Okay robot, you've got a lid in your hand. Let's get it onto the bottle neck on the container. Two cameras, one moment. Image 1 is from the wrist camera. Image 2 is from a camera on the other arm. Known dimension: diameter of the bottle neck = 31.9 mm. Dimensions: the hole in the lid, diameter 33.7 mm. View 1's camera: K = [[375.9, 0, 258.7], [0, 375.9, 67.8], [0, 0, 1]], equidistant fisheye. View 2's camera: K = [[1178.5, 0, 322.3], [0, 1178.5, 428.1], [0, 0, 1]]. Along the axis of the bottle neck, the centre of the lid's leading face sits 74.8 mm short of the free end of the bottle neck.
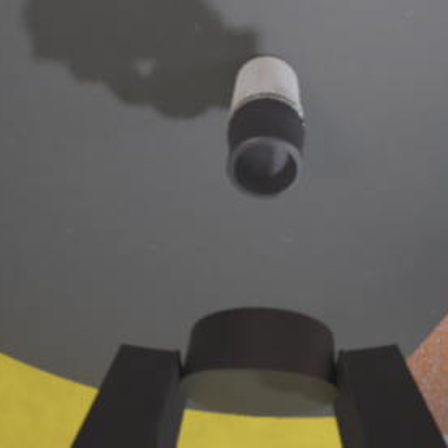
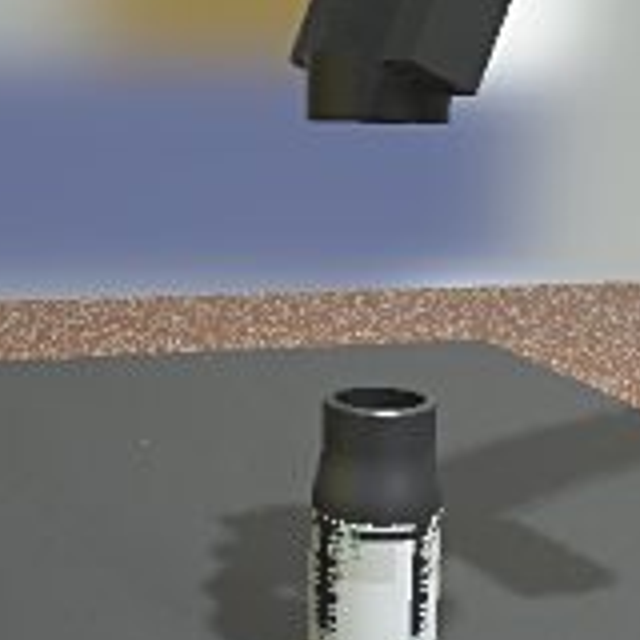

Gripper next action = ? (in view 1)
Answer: Shift the lid 3 mm toward the camera. Then guide it straight on.
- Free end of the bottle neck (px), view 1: (265, 170)
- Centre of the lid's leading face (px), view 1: (261, 342)
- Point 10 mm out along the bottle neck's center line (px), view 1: (265, 186)
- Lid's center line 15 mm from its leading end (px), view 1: (258, 391)
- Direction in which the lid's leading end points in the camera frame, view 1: [0.06, -0.35, 0.94]
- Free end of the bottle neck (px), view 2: (380, 398)
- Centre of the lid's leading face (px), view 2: (377, 121)
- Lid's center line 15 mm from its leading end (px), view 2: (379, 61)
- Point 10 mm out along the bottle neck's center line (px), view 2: (381, 363)
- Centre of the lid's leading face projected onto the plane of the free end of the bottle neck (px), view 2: (369, 399)
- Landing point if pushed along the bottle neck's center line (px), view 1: (265, 177)
